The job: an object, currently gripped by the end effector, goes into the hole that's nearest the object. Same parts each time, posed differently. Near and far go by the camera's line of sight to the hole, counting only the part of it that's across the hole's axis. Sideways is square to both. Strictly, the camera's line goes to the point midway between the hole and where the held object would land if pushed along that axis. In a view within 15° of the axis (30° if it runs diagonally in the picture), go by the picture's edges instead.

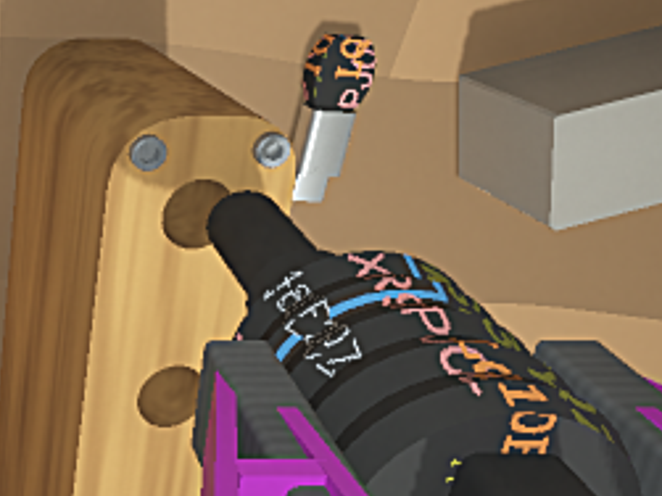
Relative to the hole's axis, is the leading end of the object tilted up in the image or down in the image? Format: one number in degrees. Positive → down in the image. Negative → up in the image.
-7
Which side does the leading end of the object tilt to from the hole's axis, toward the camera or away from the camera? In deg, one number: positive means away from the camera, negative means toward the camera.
5
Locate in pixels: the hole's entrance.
(198, 214)
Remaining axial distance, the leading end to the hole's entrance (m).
0.003 m

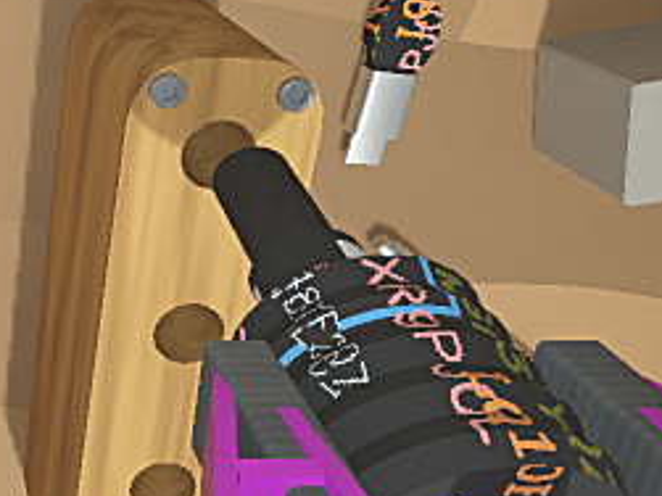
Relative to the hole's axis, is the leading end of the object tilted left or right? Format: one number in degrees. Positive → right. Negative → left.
8
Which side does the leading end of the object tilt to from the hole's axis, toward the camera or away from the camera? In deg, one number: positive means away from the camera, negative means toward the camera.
-9
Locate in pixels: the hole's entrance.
(218, 155)
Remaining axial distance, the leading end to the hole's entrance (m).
0.008 m

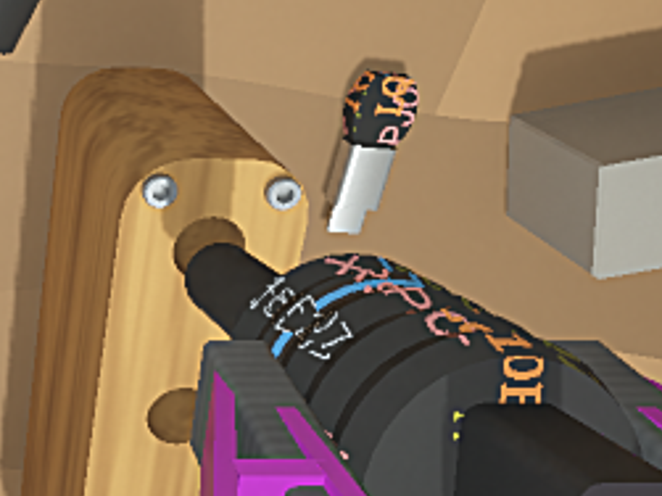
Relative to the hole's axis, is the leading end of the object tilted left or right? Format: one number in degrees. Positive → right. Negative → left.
-9
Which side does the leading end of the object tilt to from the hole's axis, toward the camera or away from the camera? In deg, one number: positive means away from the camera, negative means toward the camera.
9
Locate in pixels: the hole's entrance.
(209, 249)
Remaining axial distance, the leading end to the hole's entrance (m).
0.009 m

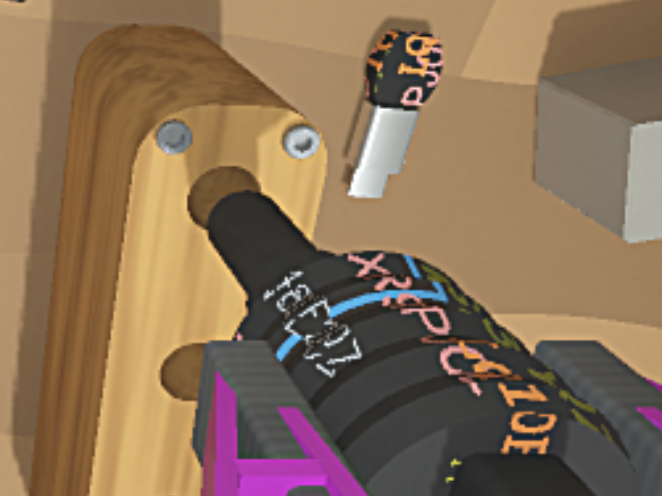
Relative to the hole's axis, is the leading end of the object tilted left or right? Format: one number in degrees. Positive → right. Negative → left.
0
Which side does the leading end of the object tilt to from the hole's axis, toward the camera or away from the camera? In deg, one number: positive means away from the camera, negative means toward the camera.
0
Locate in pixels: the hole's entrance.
(224, 199)
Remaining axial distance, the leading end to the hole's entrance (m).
0.007 m

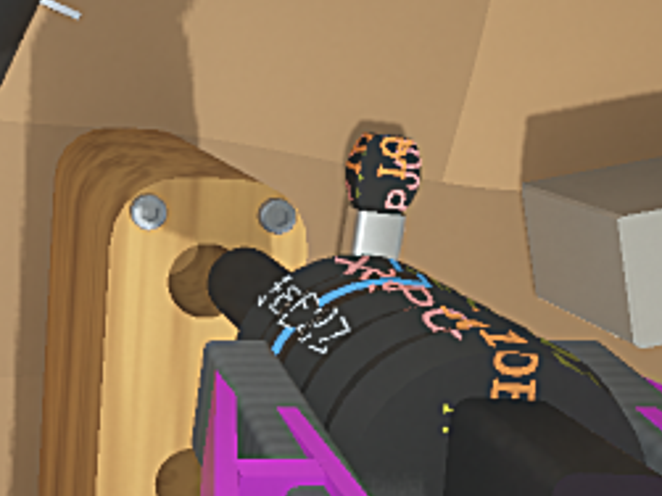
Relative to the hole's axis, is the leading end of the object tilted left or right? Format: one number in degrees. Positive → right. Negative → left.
1
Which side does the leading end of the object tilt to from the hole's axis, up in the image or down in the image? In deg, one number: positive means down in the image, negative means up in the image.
1
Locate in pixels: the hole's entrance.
(206, 281)
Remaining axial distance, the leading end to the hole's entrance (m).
0.001 m

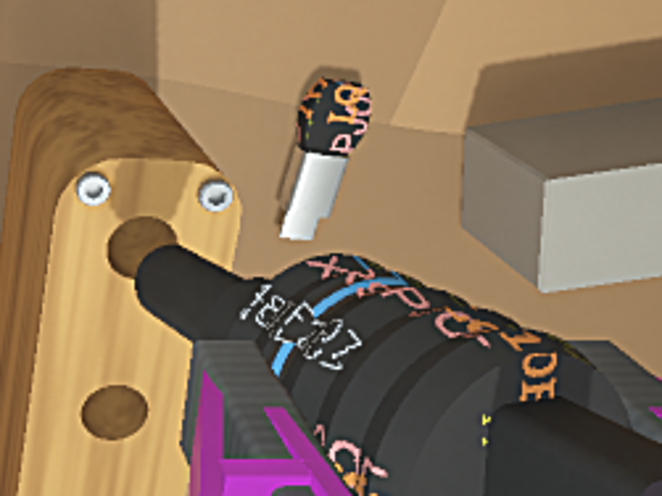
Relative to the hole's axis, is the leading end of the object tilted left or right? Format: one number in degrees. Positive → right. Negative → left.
-19
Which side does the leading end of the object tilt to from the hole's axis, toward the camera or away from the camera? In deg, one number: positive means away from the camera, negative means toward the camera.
3
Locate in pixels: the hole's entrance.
(142, 248)
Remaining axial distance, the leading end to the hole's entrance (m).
0.012 m

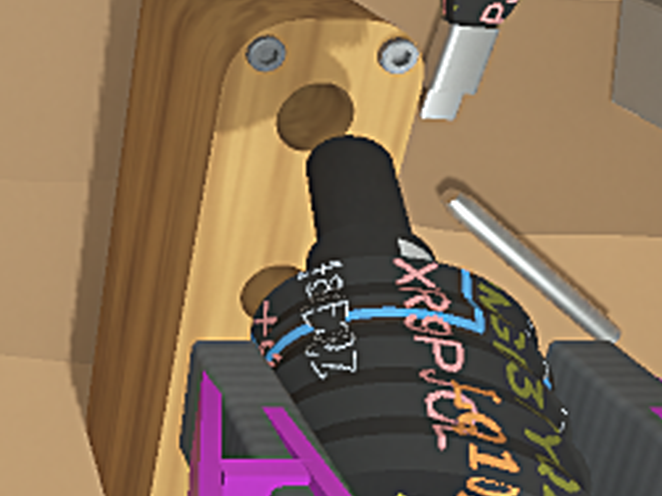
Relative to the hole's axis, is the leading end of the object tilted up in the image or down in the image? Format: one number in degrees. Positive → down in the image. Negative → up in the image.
-21
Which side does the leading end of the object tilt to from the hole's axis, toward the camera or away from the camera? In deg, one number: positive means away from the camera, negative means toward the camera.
4
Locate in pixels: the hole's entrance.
(315, 117)
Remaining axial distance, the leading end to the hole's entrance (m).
0.010 m
